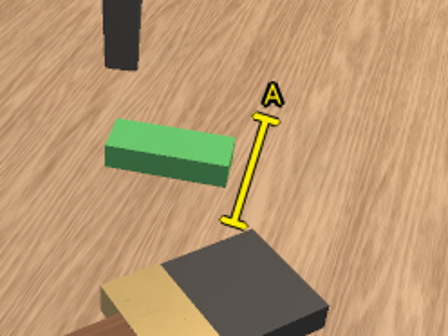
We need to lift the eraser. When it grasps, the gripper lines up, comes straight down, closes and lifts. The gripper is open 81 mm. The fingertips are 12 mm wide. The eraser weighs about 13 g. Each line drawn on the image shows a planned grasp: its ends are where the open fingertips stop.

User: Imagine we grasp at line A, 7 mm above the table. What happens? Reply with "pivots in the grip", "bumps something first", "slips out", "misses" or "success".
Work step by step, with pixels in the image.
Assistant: Open fingertips: (233, 222) and (266, 119)
Way in: clear.
Between the pads: nothing. They close 3 mm to the side of it.
Answer: misses
